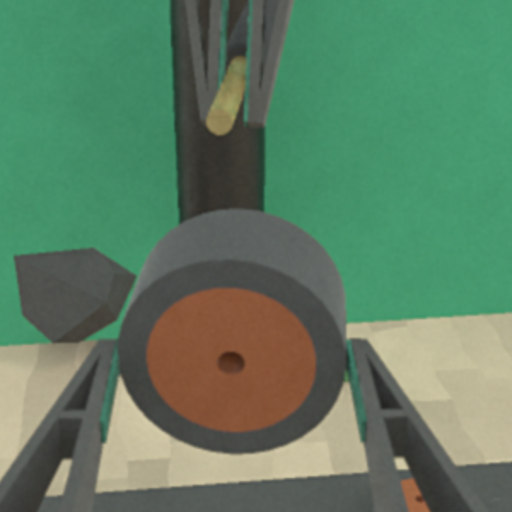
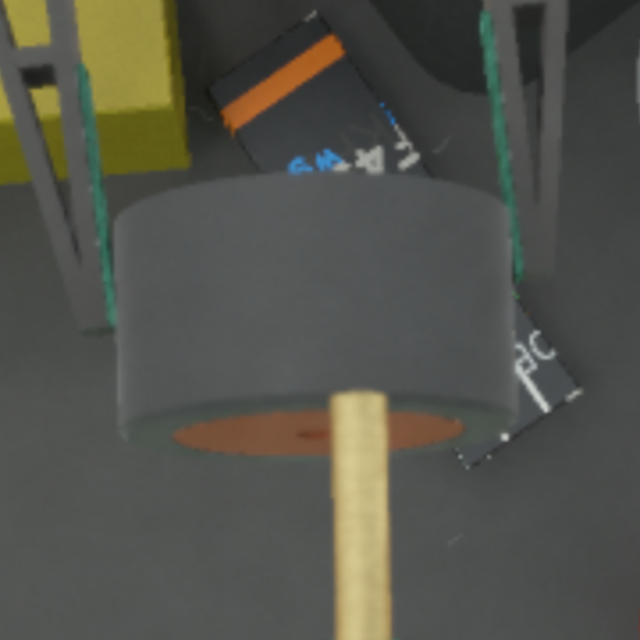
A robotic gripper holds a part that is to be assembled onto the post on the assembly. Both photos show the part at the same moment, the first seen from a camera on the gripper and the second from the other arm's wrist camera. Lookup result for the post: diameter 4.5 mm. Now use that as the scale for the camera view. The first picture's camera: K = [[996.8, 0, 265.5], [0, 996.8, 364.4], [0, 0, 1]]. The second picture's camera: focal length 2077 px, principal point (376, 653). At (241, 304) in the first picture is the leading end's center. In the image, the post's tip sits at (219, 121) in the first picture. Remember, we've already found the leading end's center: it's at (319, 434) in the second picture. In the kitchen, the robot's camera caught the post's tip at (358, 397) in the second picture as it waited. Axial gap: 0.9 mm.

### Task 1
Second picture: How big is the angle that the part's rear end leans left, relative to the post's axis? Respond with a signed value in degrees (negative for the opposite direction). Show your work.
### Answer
Leading end at (319, 434)
20 mm back along its center line: (312, 232)
If it were straight, that would be at (315, 230)
The difference has a component of 2.5 px left
At about 10.21 px/mm, that's 2.5 / 10.21 = 0.2 mm
Its rear end leans asin(0.2 / 20) = 1° that way, so its leading end points right
Final answer: 1

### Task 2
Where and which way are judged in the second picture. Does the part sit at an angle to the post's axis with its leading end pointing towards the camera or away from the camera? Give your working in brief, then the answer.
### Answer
Leading end at (319, 434)
20 mm back along its center line: (312, 232)
If it were straight, that would be at (315, 230)
The difference has a component of 1.6 px away from the camera
At about 2.17 px/mm, that's 1.6 / 2.17 = 0.7 mm
Its rear end leans asin(0.7 / 20) = 2° that way, so its leading end points towards the camera
Final answer: towards

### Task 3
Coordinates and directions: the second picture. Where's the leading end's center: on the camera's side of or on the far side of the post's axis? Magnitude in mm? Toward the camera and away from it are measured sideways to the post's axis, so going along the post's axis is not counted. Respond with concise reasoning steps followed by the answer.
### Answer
The second picture: leading end at (319, 434), post at (358, 397)
The first picture: leading end at (241, 304), post at (219, 121)
Let g be the gap along the axis, d the offset away from the second picture's camera, and s the offset to the right in the second picture
s ≈ -3.5 mm
In the second picture it looks -3.6 mm out along the axis: 0.99 g - 0.13 d = -3.6
In the first picture it looks 29.0 mm out along the axis: 0.31 g + 0.88 d + 0.36 s = 29.0
Solving: g = 0.8 mm, d = 34.1 mm
Final answer: far side, 34.1 mm
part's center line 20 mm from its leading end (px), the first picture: (231, 361)
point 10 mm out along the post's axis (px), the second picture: (355, 274)
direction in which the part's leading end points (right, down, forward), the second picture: [0.03, 1.00, -0.05]
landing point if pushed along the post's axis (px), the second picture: (319, 443)
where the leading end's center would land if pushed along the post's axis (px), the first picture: (241, 301)

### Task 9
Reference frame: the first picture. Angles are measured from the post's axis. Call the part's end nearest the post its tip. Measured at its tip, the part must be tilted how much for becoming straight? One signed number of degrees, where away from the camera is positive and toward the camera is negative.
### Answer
+2°

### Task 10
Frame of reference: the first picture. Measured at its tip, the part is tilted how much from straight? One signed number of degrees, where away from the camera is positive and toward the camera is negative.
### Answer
-2°
